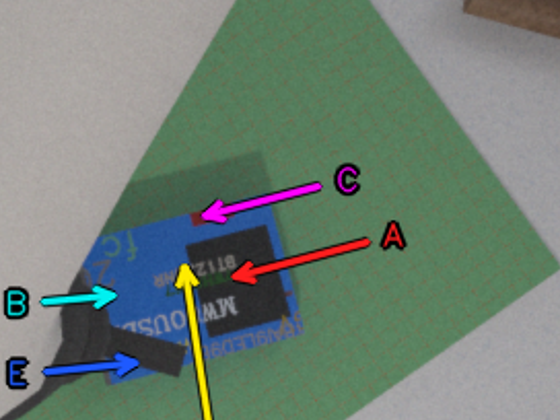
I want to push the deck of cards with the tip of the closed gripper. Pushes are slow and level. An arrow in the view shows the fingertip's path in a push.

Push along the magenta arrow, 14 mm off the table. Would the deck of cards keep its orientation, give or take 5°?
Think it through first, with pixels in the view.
The push goes from [318, 186] to [205, 215].
In the view, it goes mostly left.
The center of mass is at [187, 288].
The push's line passes above the center of mass.
Pushing left, above the center of mass, turns it counterclockwise.
Answer: No
